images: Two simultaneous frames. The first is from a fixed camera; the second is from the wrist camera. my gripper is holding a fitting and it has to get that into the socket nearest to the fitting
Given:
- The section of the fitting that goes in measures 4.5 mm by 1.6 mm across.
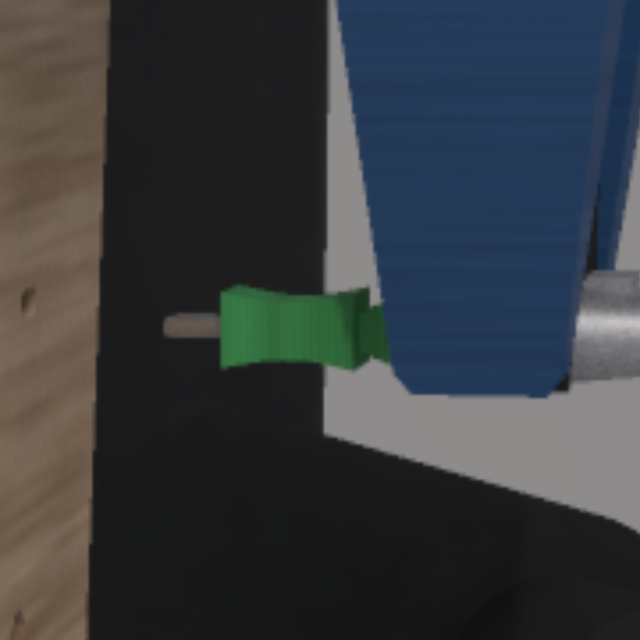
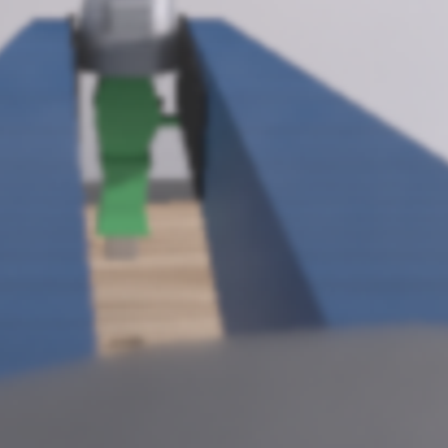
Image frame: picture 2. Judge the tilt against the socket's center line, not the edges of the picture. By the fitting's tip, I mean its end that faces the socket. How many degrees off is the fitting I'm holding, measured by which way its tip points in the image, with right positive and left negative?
-3°

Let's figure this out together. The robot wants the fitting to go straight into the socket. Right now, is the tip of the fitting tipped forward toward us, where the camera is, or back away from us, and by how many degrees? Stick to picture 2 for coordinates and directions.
Back away from us, 2 degrees.

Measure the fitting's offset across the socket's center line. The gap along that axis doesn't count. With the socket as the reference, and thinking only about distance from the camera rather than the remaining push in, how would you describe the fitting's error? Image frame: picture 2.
Further from the camera than the target

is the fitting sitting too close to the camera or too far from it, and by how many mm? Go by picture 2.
too far from the camera, 1.1 mm

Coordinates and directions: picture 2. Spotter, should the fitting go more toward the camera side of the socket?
Yes
